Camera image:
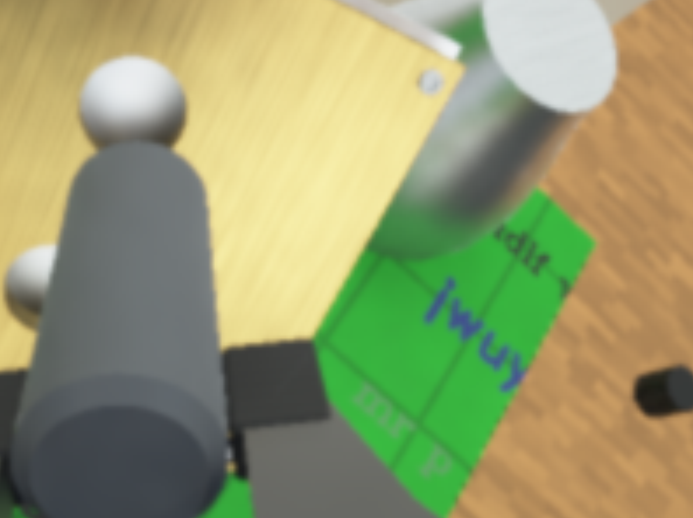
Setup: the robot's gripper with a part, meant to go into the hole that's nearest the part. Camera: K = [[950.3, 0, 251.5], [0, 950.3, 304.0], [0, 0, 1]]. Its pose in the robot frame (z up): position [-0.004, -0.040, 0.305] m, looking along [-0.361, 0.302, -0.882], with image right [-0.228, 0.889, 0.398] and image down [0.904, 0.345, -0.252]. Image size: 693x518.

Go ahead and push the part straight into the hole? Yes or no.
No. Swing the part's rear end 3° right and 4° to the near side, pivoting on its tip. Then guide it straight in.

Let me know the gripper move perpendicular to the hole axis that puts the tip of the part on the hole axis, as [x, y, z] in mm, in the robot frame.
[0.0, 0.0, 0.0]

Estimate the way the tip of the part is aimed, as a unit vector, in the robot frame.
[-0.75, 0.02, -0.66]

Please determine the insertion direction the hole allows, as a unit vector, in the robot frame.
[-0.70, 0.00, -0.72]
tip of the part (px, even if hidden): [139, 201]
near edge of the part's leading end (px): [135, 149]
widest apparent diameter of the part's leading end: 113 px
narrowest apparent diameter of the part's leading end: 102 px
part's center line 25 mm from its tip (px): [133, 285]
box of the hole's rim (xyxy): [78, 57, 187, 164]
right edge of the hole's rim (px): [187, 110]
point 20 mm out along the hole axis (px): [135, 143]
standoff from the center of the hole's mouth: 48.5 mm
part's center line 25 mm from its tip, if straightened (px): [143, 273]
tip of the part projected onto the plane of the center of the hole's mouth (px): [133, 112]
